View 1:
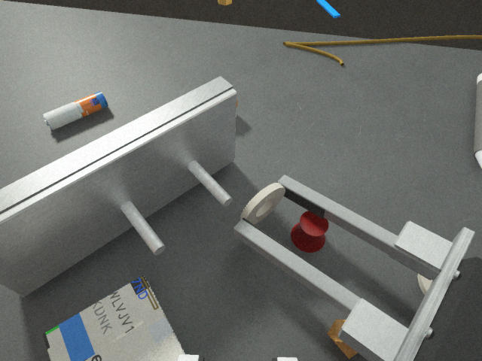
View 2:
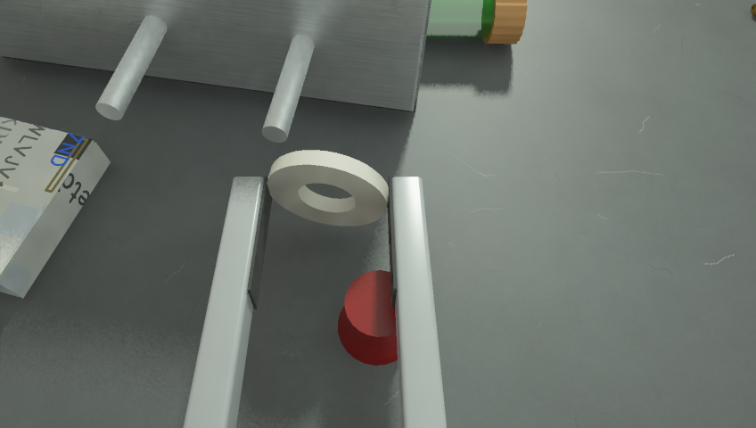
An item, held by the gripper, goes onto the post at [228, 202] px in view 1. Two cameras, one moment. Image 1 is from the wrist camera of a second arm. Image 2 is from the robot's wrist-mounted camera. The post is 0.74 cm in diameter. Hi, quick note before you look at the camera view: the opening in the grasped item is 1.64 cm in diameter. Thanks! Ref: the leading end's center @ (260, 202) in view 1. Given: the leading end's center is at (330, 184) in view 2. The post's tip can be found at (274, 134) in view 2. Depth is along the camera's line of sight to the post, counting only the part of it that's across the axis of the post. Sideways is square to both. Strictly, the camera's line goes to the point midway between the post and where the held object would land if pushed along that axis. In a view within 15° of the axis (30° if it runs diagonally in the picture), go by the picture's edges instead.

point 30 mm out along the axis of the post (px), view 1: (260, 236)
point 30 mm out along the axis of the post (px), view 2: (245, 225)
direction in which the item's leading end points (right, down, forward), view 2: [0.15, -0.88, 0.45]
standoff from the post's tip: 11 mm
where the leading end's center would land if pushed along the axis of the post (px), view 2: (337, 154)
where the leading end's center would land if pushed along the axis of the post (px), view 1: (249, 191)
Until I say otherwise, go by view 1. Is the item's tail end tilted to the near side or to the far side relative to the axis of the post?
far side
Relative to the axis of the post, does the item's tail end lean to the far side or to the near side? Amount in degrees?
far side, 2°
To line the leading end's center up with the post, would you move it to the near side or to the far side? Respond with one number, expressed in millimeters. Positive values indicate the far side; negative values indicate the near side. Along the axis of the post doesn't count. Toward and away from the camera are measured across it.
-12
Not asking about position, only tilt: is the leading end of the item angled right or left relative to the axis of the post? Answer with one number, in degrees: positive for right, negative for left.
1
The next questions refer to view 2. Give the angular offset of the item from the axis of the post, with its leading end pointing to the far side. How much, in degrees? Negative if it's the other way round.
-3
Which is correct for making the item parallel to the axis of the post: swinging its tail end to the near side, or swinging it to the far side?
near side
